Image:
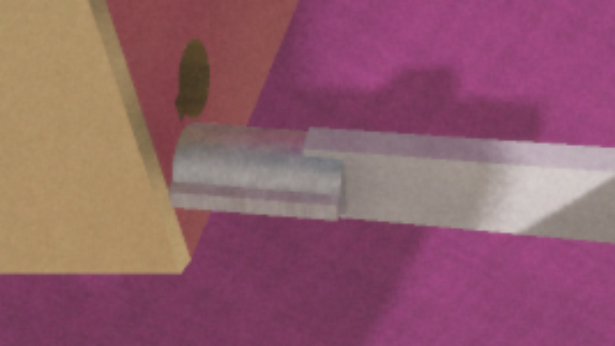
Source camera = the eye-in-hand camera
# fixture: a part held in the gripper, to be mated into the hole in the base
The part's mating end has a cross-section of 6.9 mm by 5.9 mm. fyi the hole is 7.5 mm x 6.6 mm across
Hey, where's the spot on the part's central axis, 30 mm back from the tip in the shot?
[579, 193]
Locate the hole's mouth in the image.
[194, 78]
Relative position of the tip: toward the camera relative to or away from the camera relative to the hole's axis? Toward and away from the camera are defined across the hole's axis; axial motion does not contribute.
toward
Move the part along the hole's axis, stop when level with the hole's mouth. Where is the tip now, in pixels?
[158, 161]
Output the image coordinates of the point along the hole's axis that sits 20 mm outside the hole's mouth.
[434, 75]
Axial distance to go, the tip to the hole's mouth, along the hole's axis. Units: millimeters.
2.1 mm
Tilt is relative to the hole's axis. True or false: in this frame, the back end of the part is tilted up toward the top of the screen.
False
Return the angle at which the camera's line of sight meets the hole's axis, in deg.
68°
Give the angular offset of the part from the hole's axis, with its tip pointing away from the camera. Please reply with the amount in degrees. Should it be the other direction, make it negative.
-4
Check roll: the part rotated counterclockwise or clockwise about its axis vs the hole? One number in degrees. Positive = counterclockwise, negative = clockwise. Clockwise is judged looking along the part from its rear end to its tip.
1
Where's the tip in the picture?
[185, 161]
